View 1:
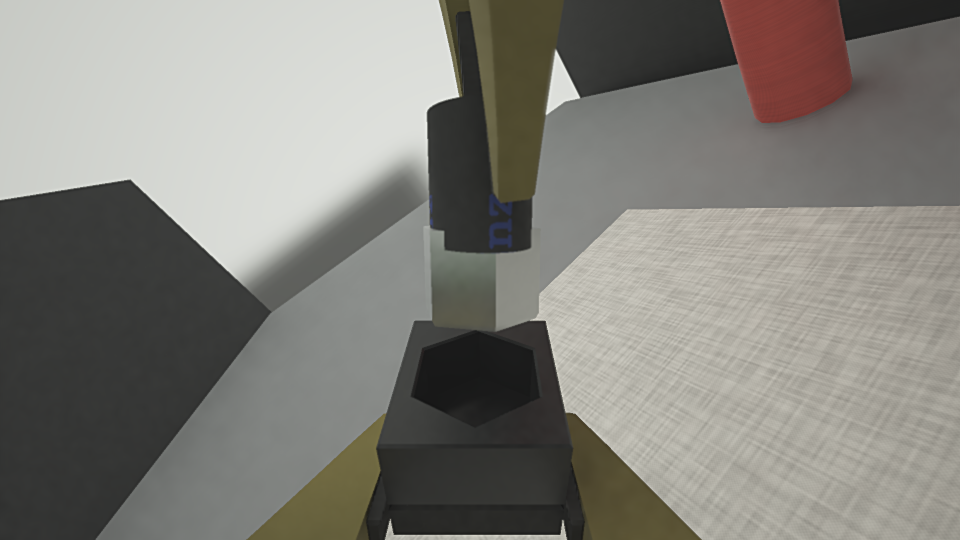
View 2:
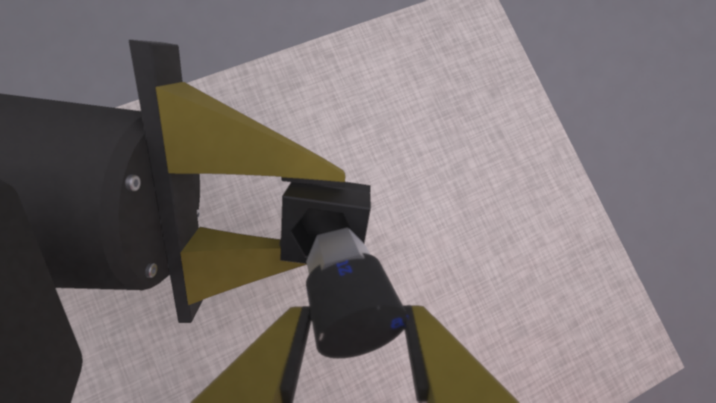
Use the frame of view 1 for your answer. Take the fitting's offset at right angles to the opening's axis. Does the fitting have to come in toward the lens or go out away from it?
in
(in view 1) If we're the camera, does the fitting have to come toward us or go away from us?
toward us
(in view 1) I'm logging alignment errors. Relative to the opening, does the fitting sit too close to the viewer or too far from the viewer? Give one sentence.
It sits too far from the viewer.
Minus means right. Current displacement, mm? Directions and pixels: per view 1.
-0.6 mm
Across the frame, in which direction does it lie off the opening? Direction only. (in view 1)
right
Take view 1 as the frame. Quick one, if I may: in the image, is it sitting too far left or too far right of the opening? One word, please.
right
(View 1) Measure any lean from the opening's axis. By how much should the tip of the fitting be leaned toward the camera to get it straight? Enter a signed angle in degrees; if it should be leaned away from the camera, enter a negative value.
-17.4°
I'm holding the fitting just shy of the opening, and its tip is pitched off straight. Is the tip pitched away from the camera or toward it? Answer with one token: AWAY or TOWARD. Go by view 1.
TOWARD
